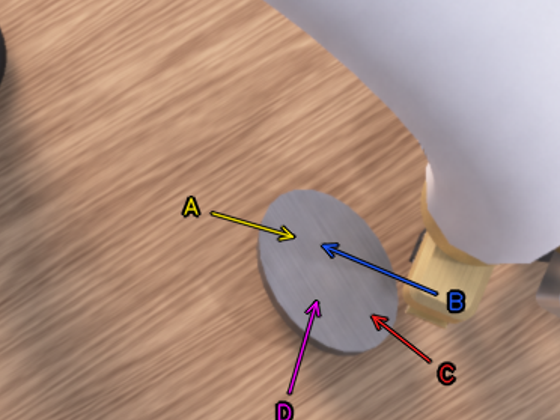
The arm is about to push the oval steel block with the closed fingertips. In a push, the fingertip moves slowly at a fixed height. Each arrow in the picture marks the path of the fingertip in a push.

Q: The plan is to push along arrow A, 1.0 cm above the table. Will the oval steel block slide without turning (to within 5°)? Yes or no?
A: No

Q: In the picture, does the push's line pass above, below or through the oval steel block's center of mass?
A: Above it

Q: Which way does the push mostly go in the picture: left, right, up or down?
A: right

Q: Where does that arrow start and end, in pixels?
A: From [212, 213] to [292, 236]
